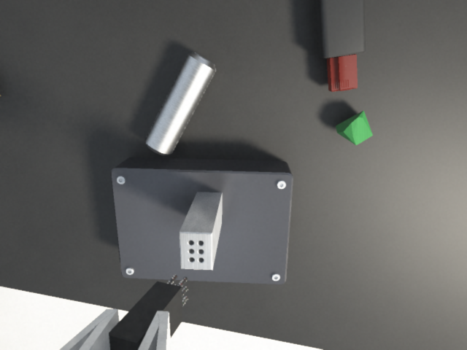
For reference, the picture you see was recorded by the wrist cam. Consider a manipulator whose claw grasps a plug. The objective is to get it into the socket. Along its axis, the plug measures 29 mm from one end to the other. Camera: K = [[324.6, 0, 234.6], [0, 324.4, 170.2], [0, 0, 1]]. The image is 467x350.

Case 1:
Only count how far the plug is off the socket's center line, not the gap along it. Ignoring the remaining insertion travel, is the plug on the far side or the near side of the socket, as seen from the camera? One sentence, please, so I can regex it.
It is on the far side.
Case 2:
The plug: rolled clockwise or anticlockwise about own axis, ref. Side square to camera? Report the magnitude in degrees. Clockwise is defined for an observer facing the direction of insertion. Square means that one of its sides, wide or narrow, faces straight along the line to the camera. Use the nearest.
anticlockwise, 34°
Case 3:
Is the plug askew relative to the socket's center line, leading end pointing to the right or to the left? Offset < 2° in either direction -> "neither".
right
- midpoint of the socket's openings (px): (196, 251)
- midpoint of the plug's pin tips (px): (180, 287)
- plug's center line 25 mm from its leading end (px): (134, 346)
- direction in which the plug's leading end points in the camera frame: [0.30, -0.24, 0.92]
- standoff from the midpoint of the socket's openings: 17.7 mm
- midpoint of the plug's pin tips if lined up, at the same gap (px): (186, 282)
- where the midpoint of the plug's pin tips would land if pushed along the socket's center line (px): (190, 256)
